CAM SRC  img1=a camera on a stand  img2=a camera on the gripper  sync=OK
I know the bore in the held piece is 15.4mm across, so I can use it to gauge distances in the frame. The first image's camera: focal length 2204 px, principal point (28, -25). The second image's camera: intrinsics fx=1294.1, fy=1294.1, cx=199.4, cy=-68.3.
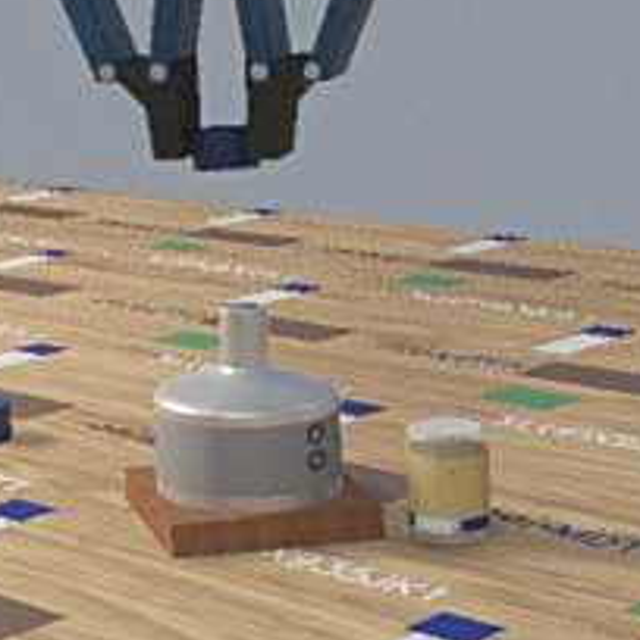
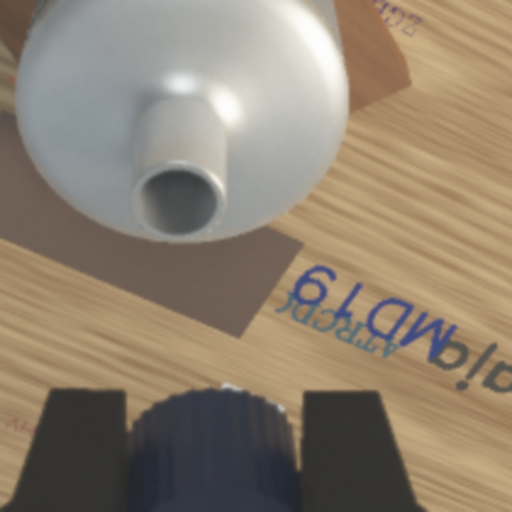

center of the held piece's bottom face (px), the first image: (226, 169)
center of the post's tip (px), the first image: (243, 305)
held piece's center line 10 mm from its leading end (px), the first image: (224, 134)
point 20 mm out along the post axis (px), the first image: (240, 236)
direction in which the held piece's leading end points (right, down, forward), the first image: [0.05, 0.99, -0.13]
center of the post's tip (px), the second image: (177, 202)
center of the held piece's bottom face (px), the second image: (209, 441)
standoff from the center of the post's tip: 38.2 mm
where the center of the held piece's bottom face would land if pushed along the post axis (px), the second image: (211, 233)
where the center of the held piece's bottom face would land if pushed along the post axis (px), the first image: (231, 301)

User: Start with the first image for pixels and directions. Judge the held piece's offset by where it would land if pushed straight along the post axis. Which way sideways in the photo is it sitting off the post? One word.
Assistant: left

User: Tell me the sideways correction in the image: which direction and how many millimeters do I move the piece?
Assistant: Right, 3.3 mm

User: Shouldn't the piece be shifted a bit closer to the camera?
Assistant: Yes

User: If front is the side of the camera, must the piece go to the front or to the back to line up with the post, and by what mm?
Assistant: To the front, 6.2 mm.

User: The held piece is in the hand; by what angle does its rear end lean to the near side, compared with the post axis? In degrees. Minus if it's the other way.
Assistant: -9.8
